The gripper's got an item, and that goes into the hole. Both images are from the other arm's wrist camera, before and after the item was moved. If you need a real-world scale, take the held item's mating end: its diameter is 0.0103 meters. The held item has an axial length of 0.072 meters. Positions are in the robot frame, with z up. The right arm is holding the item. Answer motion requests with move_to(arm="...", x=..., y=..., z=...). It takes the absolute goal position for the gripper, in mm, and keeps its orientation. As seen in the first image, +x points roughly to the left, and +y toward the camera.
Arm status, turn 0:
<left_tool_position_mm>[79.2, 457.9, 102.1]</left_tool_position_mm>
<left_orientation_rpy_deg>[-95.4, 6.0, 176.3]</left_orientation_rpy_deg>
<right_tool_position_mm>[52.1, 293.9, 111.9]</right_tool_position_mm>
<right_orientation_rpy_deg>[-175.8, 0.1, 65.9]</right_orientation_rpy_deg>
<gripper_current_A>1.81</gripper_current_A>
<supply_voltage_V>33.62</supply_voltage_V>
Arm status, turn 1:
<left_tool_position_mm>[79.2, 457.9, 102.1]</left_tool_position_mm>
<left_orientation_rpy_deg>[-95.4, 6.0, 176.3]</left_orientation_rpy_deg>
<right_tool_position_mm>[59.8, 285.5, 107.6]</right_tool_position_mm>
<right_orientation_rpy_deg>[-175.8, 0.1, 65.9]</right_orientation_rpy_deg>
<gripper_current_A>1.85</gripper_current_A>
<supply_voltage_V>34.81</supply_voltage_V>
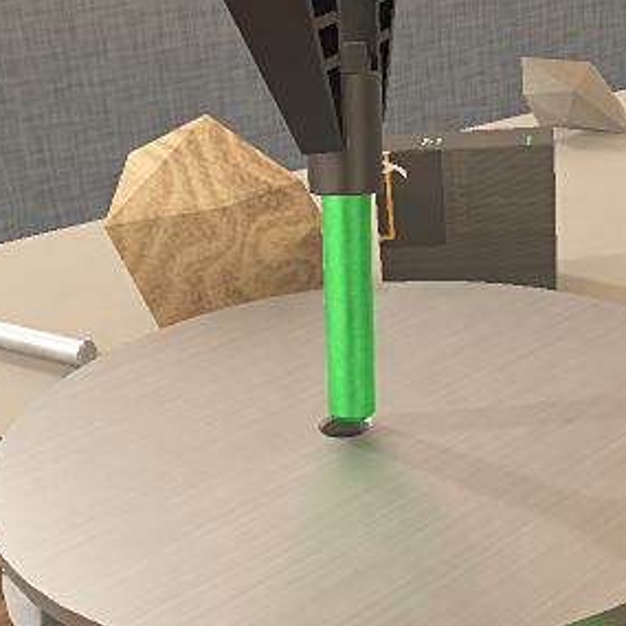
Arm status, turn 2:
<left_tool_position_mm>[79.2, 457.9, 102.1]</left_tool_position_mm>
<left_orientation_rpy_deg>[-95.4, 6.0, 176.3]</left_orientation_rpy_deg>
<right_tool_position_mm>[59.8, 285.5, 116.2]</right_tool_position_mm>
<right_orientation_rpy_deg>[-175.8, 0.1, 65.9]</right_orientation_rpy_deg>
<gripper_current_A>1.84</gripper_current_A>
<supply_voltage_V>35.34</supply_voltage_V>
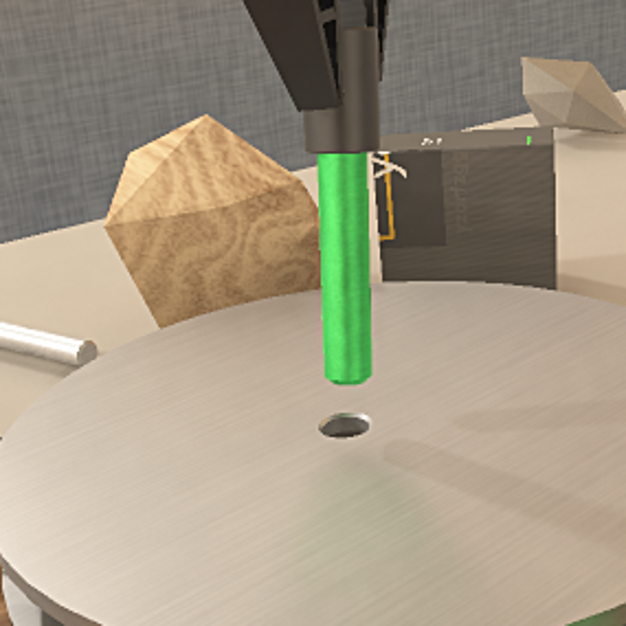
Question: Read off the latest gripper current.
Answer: 1.84 A
